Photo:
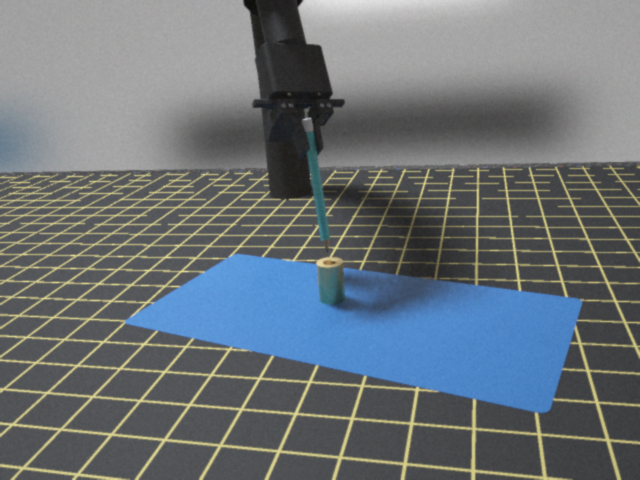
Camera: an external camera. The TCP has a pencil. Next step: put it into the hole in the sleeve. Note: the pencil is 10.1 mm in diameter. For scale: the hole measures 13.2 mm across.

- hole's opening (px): (329, 262)
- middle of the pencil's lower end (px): (327, 252)
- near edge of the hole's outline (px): (329, 264)
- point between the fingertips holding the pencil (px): (311, 152)
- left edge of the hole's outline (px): (323, 262)
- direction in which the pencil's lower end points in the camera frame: [0.16, 0.98, 0.09]
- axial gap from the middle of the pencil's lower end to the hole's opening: 10.0 mm
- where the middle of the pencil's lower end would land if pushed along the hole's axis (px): (328, 261)
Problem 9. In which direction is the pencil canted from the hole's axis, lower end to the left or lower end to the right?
right
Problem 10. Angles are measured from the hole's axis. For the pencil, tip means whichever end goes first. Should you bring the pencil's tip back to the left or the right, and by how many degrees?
The left, 5°
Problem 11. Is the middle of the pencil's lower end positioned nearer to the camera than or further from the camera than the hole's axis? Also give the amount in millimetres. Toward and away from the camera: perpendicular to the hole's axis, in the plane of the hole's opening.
Hard to tell from this view: probably between 8.0 mm nearer and 5.0 mm further. A closer look or another angle would help.
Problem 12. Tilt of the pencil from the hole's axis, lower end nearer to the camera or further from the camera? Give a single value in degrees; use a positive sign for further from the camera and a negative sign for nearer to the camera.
-14
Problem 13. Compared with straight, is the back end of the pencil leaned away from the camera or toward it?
Away from the camera
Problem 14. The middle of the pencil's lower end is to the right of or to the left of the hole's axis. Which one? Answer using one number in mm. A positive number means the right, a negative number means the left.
-1.5
